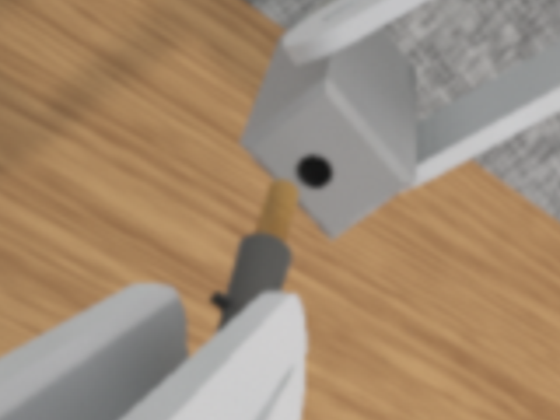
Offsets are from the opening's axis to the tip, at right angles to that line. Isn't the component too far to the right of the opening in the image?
No

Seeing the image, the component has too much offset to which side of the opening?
The left

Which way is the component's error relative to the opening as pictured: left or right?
Left

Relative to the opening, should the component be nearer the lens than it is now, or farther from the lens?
Nearer

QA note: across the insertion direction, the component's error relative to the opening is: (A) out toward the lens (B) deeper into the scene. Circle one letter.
B

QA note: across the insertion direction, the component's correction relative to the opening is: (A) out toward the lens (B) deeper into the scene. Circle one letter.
A

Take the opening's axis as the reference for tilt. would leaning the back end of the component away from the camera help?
no

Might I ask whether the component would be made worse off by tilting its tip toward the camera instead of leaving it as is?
Yes

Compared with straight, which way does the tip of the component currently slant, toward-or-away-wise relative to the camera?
Toward the camera
